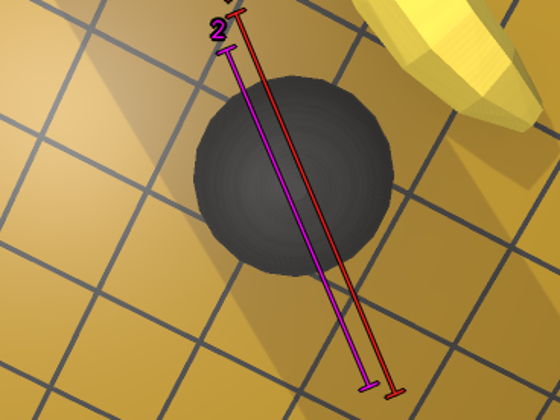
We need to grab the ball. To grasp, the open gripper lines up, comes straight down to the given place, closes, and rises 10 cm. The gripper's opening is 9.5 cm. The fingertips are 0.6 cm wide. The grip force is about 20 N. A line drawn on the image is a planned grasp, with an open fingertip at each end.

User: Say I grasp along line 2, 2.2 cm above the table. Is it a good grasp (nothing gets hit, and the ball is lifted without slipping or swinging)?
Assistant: Yes
